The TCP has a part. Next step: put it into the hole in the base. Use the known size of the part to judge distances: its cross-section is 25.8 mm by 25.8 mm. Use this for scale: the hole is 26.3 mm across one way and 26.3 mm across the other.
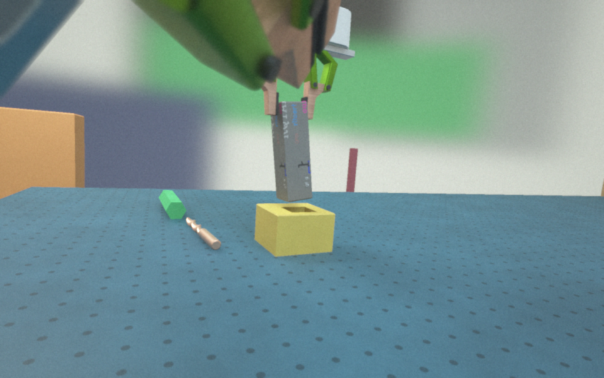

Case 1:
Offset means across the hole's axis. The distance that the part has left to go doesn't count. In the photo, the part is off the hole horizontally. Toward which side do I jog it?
The right side
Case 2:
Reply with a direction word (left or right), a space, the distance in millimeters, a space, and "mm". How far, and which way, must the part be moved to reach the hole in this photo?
right 5.0 mm
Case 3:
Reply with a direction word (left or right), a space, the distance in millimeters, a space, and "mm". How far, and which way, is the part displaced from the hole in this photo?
left 5.0 mm
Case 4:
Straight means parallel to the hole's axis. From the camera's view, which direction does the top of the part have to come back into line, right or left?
Right
